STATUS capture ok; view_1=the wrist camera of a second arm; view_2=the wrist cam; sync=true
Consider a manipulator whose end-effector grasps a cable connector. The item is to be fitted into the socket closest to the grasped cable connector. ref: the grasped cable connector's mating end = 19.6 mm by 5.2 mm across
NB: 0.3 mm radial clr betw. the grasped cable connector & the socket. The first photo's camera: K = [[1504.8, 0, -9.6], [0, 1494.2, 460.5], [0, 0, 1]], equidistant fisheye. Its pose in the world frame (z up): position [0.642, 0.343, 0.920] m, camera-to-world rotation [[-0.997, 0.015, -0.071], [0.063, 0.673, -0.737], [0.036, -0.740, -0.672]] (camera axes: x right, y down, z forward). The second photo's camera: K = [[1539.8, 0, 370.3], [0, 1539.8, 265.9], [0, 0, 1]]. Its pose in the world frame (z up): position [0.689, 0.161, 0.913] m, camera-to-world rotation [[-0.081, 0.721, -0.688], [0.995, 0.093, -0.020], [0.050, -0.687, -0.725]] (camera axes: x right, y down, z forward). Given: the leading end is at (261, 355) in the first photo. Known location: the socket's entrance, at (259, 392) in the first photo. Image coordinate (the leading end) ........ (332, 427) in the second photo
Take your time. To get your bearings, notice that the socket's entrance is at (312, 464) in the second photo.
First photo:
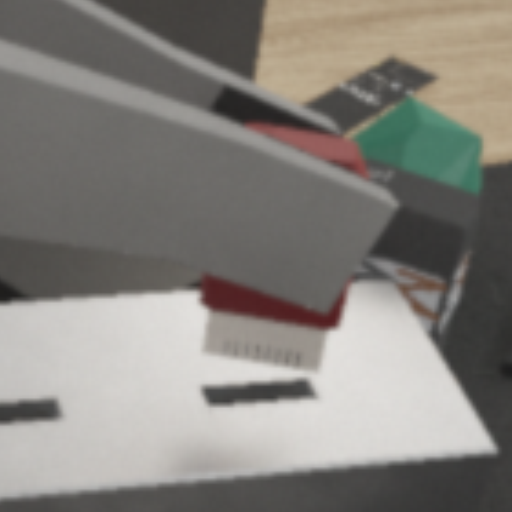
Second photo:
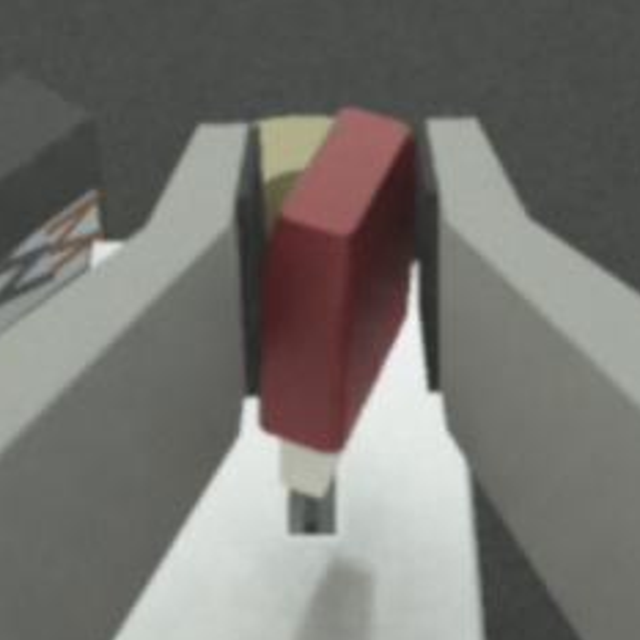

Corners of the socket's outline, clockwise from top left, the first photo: (198, 386), (309, 377), (320, 398), (207, 408)
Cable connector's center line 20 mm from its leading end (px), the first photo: (279, 255)
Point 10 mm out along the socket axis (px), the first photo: (268, 346)
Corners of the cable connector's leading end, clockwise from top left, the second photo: (342, 360), (383, 373), (321, 500), (278, 485)
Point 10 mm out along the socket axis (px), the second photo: (314, 413)
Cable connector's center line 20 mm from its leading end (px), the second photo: (338, 311)
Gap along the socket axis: 9.9 mm
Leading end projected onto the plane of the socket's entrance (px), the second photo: (329, 478)
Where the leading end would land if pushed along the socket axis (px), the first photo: (252, 401)
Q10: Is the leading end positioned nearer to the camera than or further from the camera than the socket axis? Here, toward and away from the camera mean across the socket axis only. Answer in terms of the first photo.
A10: Nearer
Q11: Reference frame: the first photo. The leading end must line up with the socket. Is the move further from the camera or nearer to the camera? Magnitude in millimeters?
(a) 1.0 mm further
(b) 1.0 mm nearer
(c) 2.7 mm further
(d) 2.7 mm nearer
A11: c
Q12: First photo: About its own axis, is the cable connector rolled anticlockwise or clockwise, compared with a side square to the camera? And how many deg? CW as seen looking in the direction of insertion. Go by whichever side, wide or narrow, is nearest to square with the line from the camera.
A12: 2 deg anticlockwise
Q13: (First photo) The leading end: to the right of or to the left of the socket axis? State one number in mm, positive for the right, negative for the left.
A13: -0.9
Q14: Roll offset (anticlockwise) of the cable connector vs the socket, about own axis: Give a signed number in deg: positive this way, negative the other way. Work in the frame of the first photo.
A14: -22
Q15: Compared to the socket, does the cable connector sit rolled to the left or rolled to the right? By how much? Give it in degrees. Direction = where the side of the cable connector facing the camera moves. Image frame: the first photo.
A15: 22 deg left
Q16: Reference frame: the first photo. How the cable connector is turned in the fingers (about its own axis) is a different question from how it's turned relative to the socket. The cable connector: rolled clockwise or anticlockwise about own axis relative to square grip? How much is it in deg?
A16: 22 deg clockwise
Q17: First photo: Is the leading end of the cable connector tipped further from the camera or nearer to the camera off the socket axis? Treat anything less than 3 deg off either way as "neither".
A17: neither
